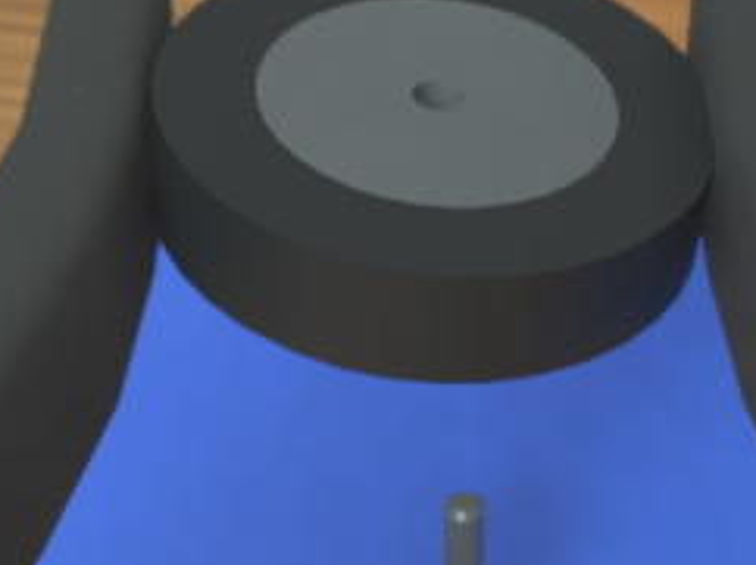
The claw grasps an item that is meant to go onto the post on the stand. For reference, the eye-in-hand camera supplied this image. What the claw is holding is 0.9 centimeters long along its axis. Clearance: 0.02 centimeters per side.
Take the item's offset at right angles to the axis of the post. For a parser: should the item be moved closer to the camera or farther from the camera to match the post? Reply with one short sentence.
It should be moved farther from the camera.
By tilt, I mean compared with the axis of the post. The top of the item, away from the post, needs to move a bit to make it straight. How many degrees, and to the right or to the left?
6° to the left
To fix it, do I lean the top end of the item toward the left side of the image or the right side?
Left side
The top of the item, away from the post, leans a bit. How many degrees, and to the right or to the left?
6° to the right
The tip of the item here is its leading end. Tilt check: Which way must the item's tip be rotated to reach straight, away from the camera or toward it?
The tip must be rotated 2° away from the camera.
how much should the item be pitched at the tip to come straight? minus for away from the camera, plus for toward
-2°
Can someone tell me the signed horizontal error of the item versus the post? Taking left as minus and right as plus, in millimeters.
-3 mm
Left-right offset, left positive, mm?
3 mm
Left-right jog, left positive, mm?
-3 mm
